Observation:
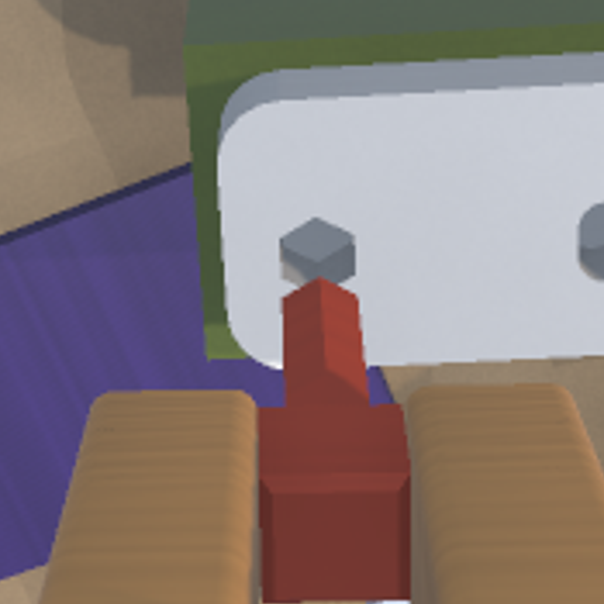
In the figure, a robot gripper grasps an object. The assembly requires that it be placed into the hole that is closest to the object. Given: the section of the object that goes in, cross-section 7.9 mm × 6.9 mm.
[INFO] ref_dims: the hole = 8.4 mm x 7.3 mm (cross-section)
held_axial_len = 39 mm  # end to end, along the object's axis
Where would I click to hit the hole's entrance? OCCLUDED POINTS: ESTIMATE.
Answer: (317, 256)
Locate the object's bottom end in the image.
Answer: (320, 316)
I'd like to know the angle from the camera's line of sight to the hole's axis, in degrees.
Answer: 22.9°
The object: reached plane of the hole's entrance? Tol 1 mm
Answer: no
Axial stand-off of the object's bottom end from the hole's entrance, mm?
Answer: 13.5 mm
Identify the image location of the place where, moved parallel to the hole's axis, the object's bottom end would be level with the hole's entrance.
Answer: (316, 258)
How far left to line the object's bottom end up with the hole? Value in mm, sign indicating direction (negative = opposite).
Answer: -0.1
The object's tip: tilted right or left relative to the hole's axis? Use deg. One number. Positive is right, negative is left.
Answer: -0.4
